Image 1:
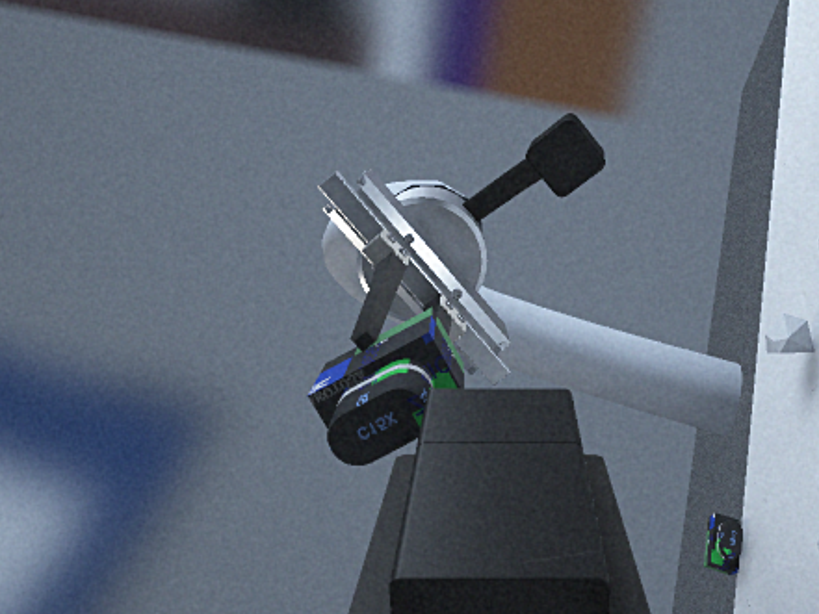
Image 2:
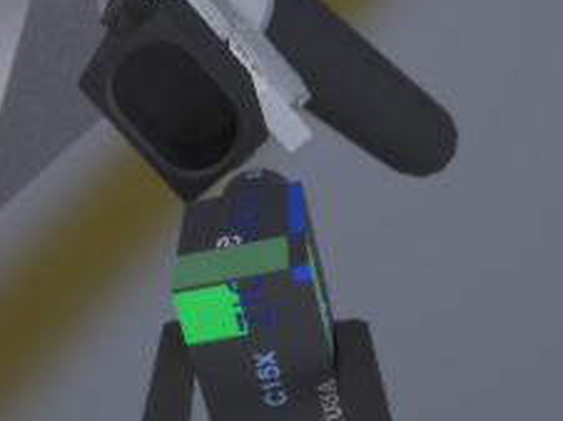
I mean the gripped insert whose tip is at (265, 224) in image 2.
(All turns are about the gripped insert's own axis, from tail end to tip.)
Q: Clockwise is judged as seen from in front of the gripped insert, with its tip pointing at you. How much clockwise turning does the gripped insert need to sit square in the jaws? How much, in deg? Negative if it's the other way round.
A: -12

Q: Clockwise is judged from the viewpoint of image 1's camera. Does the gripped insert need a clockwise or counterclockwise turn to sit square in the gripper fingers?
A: Counterclockwise

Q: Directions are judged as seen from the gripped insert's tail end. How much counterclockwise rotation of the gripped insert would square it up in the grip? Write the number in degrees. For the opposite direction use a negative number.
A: -12

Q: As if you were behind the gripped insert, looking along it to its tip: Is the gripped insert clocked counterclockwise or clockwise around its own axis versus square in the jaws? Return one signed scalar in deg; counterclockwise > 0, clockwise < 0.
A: 12

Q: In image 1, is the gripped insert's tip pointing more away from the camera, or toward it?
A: Toward
